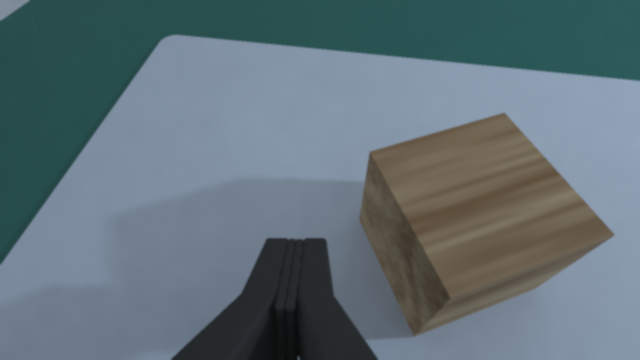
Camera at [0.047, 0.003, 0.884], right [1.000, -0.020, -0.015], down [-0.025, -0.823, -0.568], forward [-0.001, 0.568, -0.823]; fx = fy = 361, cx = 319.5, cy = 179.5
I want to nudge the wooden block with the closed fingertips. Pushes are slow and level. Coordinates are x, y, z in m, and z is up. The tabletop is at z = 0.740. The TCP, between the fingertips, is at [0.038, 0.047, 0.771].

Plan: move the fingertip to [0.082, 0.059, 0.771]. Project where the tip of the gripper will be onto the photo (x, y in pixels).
[424, 230]

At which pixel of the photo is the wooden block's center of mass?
[458, 225]

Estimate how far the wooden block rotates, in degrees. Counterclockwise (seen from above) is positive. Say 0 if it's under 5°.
0

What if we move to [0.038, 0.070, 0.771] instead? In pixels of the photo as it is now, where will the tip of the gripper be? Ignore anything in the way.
[298, 204]

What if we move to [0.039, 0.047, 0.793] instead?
[292, 235]

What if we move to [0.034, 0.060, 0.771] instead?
[285, 230]

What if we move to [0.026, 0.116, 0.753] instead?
[275, 140]
